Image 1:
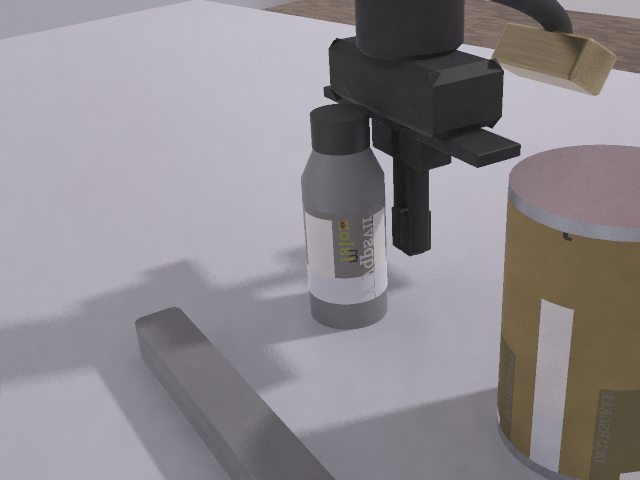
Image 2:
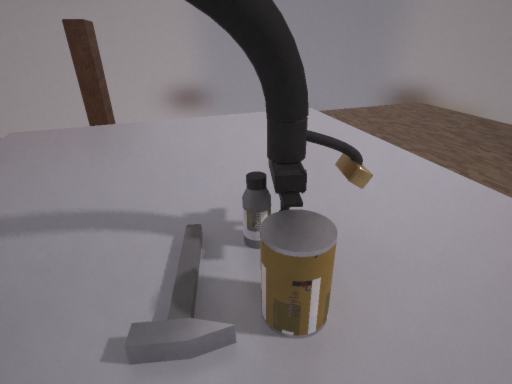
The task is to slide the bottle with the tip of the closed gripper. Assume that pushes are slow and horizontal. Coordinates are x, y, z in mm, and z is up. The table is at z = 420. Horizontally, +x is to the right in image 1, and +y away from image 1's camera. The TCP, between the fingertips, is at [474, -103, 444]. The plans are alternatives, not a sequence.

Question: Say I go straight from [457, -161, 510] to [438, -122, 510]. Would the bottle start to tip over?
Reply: Yes.

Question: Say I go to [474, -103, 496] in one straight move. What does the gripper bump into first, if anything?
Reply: Nothing

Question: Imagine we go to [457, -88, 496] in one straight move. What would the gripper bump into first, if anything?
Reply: Nothing

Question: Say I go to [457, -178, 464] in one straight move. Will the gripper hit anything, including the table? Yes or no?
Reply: Yes
